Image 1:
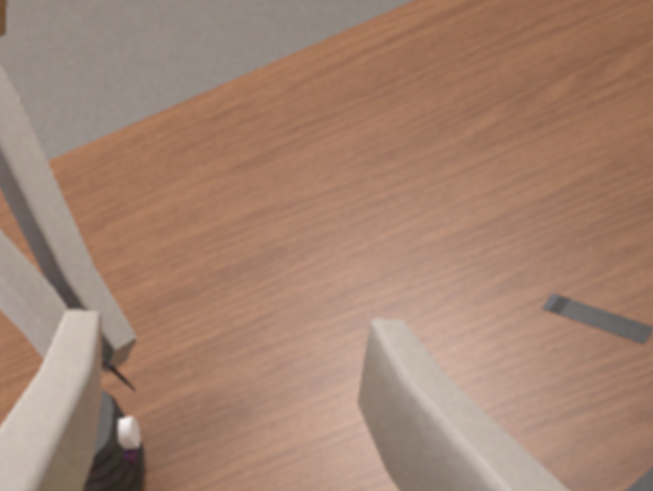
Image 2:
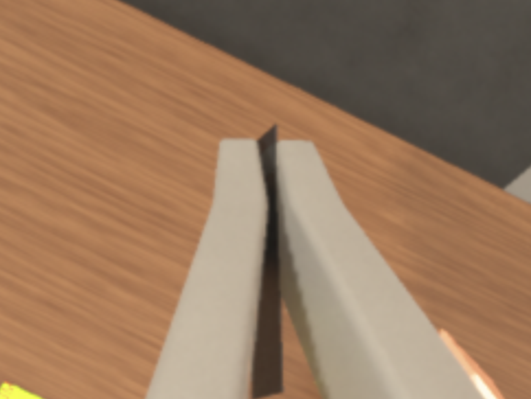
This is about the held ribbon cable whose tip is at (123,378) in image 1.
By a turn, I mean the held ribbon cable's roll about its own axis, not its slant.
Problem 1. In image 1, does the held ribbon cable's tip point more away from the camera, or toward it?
toward
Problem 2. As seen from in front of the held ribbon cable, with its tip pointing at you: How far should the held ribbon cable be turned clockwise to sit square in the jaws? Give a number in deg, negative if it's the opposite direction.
20
